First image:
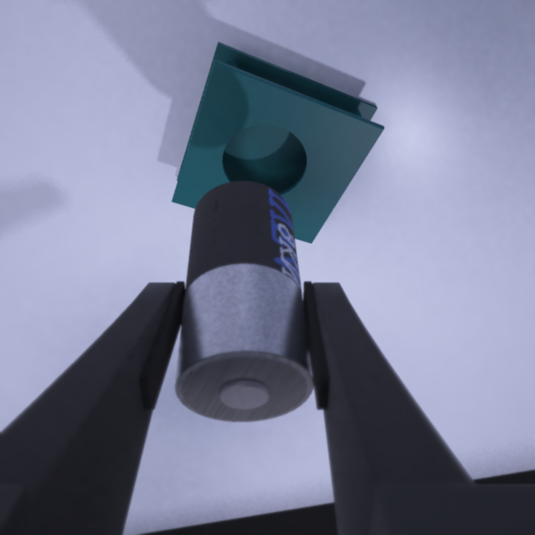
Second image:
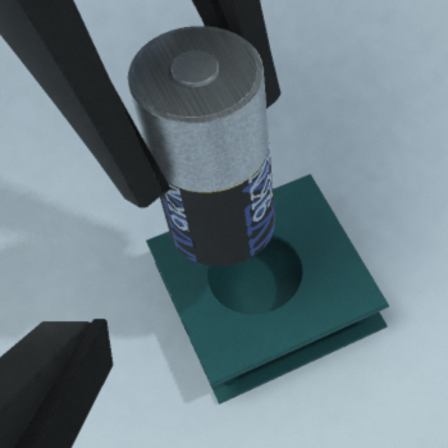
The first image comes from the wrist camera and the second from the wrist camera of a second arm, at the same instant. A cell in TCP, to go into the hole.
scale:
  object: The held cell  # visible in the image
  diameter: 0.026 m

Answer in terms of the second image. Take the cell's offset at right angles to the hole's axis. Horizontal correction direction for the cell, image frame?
right

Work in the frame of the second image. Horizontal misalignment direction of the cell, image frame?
left

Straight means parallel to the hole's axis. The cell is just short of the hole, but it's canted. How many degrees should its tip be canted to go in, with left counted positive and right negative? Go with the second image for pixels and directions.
-2°

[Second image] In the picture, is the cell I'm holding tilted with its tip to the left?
Yes

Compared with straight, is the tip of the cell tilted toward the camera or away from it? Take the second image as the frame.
The tip is tilted 2° toward the camera.

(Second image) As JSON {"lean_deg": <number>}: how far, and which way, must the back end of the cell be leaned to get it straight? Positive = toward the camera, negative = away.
{"lean_deg": 2}

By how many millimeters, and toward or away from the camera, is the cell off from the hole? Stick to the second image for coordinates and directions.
2 mm toward the camera.

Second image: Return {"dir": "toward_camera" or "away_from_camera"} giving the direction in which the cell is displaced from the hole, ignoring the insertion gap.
{"dir": "toward_camera"}

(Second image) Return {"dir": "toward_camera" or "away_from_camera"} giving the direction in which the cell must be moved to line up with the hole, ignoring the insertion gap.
{"dir": "away_from_camera"}
